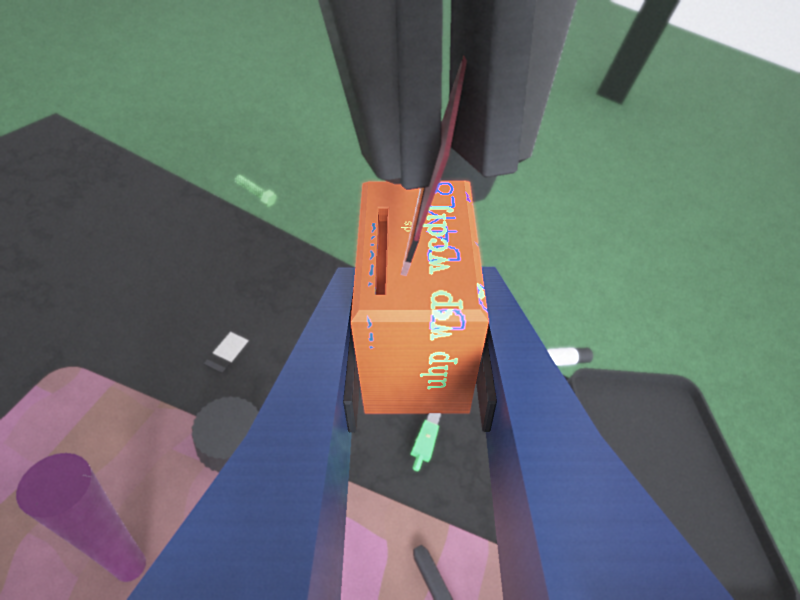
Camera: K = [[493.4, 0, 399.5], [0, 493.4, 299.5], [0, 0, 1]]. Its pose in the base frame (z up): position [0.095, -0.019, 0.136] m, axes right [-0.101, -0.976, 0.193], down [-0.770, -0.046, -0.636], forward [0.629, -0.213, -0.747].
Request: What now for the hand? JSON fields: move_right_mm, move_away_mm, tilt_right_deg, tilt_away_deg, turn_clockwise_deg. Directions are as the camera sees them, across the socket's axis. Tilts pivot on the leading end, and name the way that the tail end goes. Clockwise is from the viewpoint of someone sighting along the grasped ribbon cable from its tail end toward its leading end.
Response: {"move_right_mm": -6.5, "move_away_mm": 2.9, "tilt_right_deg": -11, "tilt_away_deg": 9, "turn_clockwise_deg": -10}
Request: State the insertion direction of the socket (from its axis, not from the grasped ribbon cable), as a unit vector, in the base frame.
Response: [0.00, -0.21, -0.98]
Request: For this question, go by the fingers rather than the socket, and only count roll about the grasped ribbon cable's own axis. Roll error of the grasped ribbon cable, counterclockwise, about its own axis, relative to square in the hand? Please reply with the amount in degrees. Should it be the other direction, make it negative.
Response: -27
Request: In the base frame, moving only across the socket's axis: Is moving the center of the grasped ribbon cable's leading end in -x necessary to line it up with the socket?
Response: no
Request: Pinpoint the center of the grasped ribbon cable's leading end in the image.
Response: (414, 224)
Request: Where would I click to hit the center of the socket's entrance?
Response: (381, 247)
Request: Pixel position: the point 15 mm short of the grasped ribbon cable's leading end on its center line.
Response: (434, 165)
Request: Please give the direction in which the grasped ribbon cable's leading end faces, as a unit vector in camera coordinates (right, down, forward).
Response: [-0.19, 0.50, 0.85]
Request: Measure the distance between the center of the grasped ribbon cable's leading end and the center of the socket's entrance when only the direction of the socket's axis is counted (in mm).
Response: 8.5
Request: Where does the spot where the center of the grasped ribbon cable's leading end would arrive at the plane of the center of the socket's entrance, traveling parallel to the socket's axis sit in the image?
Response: (414, 256)
